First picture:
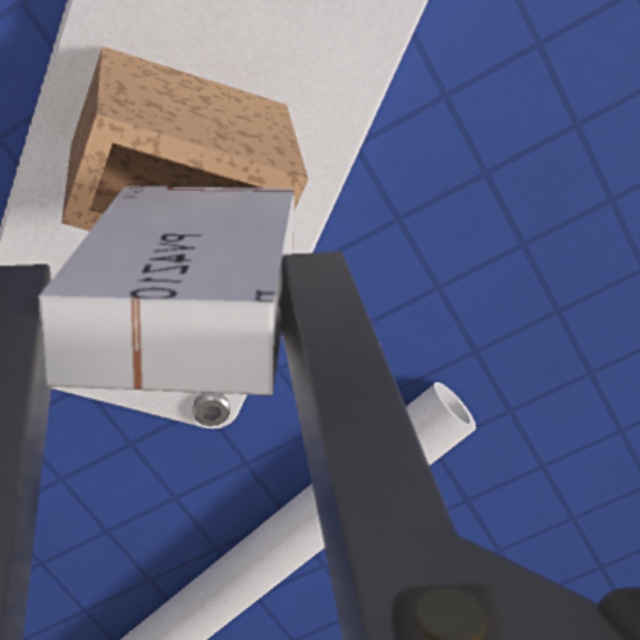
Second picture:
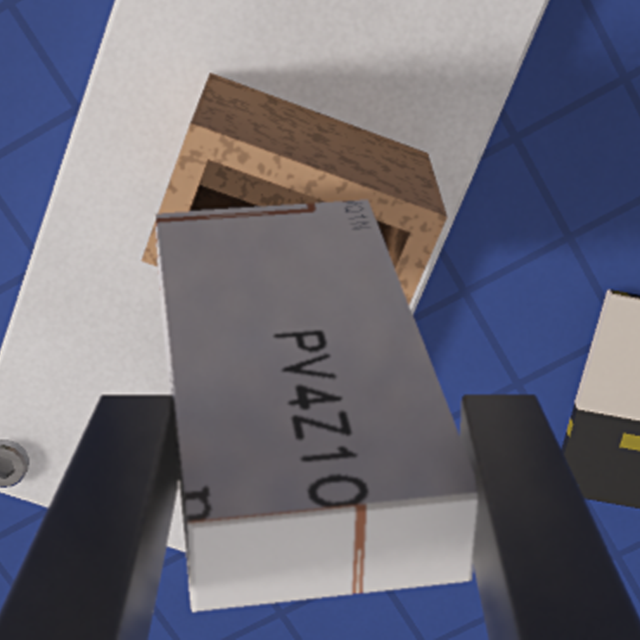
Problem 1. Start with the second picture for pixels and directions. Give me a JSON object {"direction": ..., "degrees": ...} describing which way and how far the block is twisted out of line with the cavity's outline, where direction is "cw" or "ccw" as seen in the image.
{"direction": "ccw", "degrees": 21}
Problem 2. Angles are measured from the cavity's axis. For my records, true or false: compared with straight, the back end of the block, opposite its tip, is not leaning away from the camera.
False
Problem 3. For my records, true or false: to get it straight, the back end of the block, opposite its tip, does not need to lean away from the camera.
True
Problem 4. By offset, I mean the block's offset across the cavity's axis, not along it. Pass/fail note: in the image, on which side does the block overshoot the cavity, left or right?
Left
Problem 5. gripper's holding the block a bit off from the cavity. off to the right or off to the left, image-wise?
to the left
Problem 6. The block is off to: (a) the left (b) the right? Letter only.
a
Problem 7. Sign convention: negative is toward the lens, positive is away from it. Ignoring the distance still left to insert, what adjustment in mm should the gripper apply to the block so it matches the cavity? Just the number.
1
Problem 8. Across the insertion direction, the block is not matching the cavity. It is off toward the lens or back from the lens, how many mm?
Toward the lens, 1 mm.
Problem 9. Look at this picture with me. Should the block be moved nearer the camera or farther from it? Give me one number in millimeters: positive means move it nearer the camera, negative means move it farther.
-1 mm
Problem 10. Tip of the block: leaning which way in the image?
Left
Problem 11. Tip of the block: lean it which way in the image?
Right
